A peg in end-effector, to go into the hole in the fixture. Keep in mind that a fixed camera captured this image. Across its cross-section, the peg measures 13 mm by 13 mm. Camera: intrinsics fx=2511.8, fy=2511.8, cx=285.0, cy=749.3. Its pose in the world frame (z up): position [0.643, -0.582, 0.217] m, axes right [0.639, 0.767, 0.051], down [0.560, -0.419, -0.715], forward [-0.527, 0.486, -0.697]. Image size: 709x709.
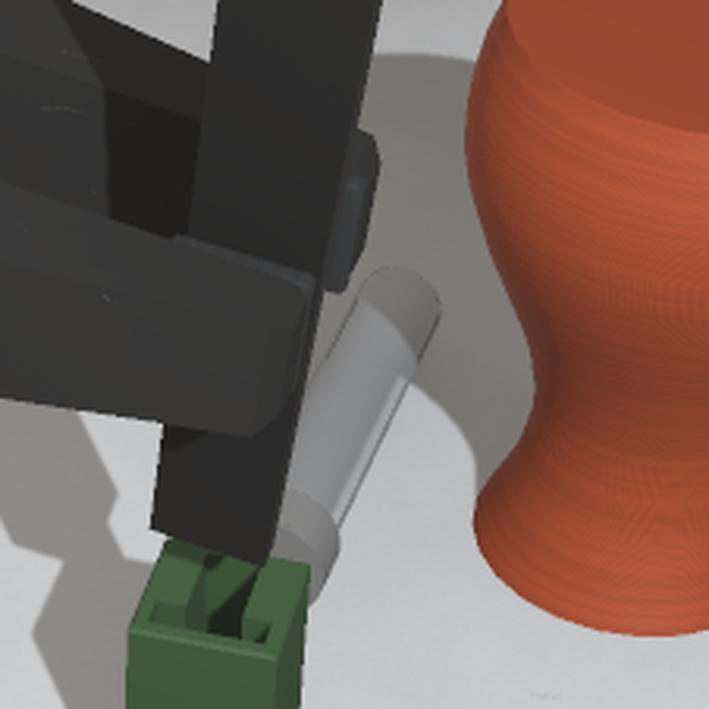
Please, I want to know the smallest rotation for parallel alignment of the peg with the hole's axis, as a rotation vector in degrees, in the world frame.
[-6, -13, 0]
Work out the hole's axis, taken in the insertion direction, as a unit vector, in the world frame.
[0.00, 0.00, -1.00]
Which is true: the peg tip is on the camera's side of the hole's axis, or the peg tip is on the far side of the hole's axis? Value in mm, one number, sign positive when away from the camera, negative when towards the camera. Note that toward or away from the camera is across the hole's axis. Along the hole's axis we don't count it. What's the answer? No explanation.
+0.1
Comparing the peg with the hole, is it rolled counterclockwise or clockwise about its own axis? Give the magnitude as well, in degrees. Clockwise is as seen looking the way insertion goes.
Clockwise, 3.8°
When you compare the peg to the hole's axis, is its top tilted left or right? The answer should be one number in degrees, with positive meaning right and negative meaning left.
+4.3
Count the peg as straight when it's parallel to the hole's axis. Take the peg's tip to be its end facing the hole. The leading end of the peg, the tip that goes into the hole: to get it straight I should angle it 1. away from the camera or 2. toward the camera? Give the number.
2
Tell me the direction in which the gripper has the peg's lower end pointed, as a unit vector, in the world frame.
[-0.23, 0.10, -0.97]
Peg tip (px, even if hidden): [225, 508]
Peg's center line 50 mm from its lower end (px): [281, 178]
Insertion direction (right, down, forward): [-0.05, 0.71, 0.70]
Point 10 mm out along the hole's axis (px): [223, 525]
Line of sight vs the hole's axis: 49.2°
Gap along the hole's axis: 12.3 mm
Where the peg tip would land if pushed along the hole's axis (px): [221, 594]
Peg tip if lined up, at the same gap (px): [224, 508]
